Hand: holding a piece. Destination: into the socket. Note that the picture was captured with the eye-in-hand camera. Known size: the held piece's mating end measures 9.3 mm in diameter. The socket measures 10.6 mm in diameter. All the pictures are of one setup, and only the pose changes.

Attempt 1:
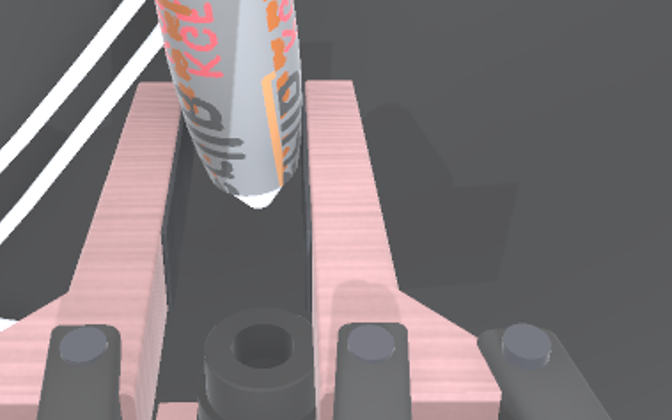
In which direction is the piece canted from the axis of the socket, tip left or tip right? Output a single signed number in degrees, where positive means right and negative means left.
6
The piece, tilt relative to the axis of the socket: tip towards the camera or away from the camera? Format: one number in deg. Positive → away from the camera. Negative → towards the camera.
11
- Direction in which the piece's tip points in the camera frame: [0.12, 0.81, 0.57]
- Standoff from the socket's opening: 2.9 cm

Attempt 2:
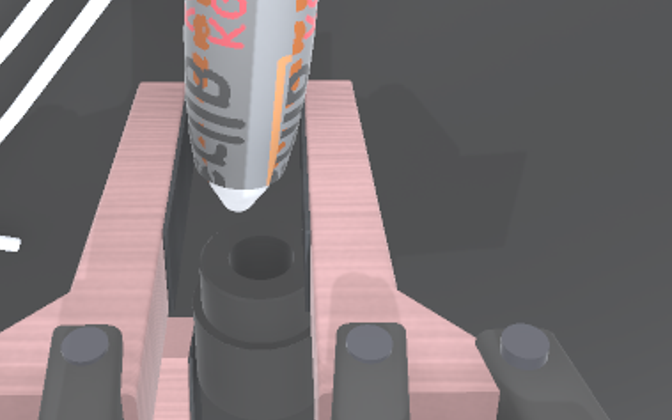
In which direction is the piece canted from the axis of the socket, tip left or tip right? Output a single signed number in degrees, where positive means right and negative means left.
-5
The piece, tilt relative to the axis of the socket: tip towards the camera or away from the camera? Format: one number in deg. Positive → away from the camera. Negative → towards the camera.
0
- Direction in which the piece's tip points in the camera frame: [-0.07, 0.89, 0.44]
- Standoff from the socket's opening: 1.2 cm

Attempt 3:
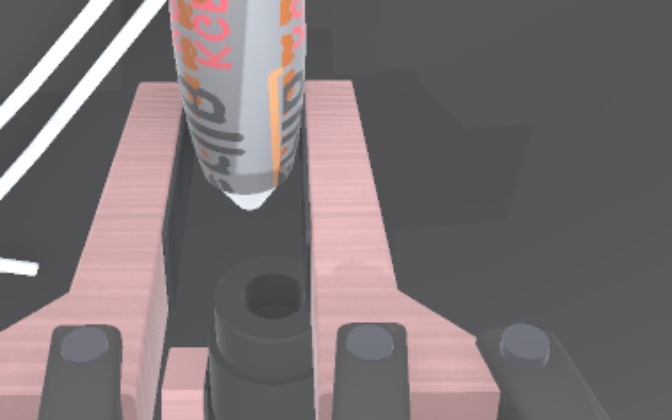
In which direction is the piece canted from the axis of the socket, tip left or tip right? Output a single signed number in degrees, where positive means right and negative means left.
1
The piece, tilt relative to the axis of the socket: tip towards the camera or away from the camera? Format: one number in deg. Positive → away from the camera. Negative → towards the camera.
5
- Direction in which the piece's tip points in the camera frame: [0.04, 0.84, 0.54]
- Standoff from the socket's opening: 2.2 cm

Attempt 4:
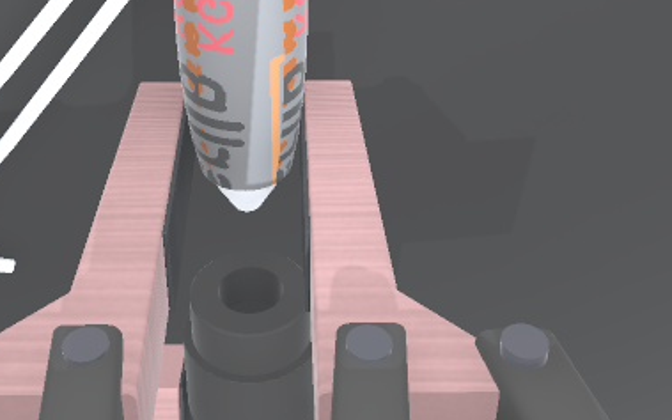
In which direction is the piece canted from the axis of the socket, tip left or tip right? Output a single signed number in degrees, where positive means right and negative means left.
0
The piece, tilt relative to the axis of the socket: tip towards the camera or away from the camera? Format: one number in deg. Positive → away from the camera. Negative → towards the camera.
0
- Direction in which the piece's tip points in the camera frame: [0.01, 0.89, 0.46]
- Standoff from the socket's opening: 1.8 cm

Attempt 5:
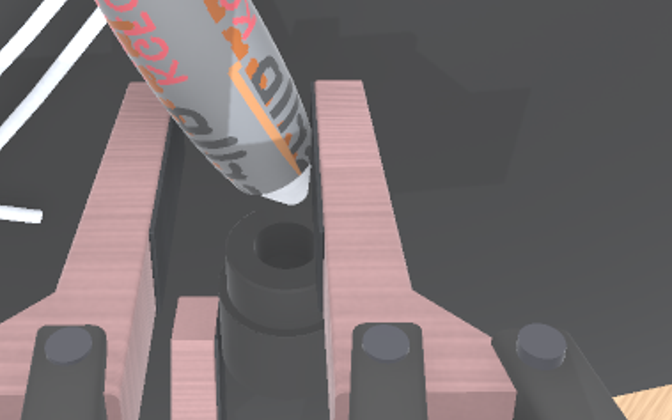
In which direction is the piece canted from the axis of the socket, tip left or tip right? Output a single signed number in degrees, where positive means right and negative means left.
25
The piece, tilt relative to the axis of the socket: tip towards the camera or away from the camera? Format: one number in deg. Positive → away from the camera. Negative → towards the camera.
1
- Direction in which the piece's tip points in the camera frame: [0.44, 0.76, 0.47]
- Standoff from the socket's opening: 1.2 cm

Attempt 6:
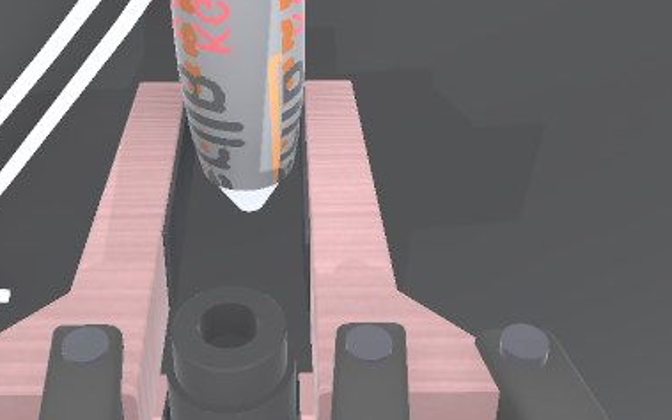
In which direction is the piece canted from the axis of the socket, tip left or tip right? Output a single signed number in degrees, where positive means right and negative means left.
1
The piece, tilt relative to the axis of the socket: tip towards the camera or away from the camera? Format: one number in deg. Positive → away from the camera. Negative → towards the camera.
0
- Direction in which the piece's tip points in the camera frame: [0.04, 0.88, 0.46]
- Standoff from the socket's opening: 3.0 cm

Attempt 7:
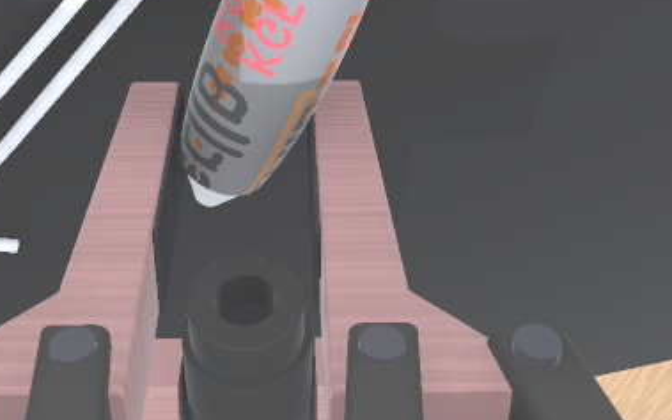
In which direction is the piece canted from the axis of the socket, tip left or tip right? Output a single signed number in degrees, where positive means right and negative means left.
-21
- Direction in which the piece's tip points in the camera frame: [-0.34, 0.78, 0.52]
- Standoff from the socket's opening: 2.4 cm

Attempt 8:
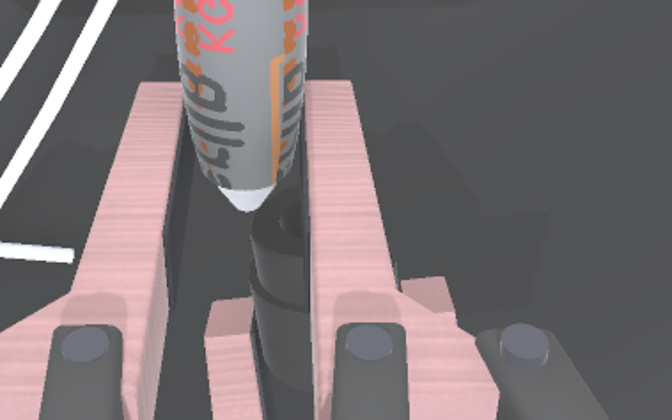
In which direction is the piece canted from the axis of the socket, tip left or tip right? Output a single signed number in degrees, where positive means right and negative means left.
-7
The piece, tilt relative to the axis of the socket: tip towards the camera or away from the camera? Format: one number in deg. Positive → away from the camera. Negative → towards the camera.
5
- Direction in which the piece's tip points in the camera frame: [0.01, 0.89, 0.46]
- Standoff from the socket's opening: 0.2 cm
